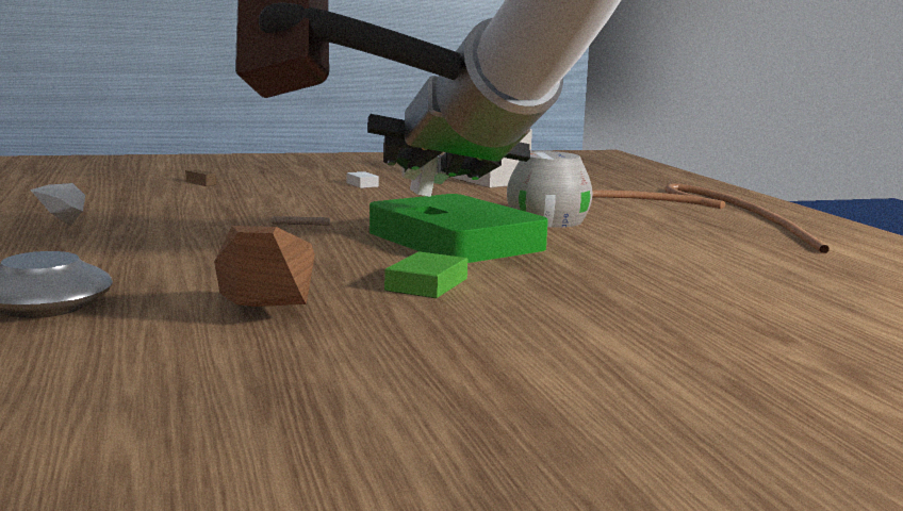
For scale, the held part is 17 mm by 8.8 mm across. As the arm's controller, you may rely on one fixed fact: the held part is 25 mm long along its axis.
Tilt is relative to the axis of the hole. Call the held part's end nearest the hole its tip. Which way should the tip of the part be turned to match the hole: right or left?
Right
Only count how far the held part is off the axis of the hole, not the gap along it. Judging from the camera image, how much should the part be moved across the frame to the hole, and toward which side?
6.0 mm toward the right
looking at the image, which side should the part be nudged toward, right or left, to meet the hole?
right
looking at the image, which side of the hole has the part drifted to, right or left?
left
